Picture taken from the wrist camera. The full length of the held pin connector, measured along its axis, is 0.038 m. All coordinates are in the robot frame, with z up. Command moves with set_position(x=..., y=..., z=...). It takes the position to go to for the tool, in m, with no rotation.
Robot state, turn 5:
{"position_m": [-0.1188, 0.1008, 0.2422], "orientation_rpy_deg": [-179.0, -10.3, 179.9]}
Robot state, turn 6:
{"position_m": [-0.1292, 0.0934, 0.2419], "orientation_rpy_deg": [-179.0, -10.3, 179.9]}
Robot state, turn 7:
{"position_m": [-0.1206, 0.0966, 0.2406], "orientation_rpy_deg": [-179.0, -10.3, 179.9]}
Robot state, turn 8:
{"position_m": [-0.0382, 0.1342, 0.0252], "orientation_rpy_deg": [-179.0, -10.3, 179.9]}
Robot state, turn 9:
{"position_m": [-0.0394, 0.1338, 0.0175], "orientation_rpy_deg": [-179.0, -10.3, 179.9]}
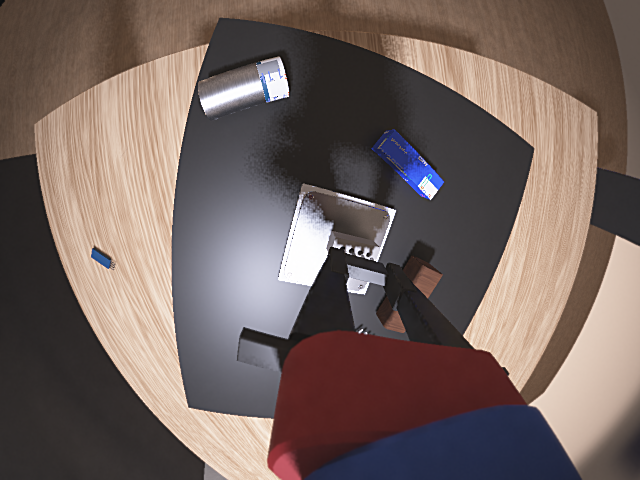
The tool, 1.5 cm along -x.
set_position(x=-0.0544, y=0.1338, z=0.0175)
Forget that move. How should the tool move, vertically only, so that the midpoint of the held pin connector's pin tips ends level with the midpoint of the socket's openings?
set_position(x=-0.0394, y=0.1338, z=0.0149)
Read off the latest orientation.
[-179.0, -10.3, 179.9]
